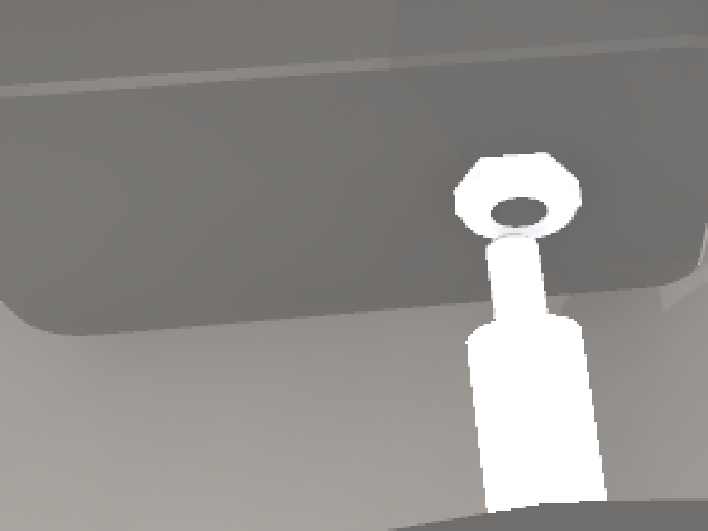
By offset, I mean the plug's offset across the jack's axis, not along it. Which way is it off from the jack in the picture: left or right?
Left

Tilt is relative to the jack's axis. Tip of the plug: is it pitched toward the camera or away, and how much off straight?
Toward, 2°

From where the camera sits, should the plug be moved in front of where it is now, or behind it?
in front

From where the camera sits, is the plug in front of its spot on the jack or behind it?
behind

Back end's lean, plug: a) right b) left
a

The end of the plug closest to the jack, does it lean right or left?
It leans left.
